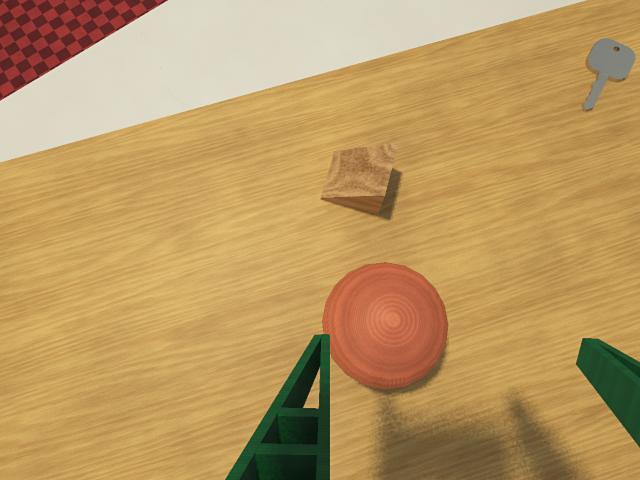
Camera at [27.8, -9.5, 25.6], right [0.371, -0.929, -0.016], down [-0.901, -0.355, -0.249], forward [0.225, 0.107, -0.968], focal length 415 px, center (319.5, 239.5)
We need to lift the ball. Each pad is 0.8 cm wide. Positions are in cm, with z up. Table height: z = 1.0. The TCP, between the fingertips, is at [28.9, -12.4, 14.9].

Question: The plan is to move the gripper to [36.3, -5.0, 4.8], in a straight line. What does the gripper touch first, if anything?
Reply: Nothing

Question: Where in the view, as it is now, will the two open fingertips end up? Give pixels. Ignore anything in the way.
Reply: [252, 163] and [364, 164]

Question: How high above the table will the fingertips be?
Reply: 3.8 cm

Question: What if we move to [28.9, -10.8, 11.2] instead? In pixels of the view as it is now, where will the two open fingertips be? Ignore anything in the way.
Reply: [285, 329] and [466, 332]
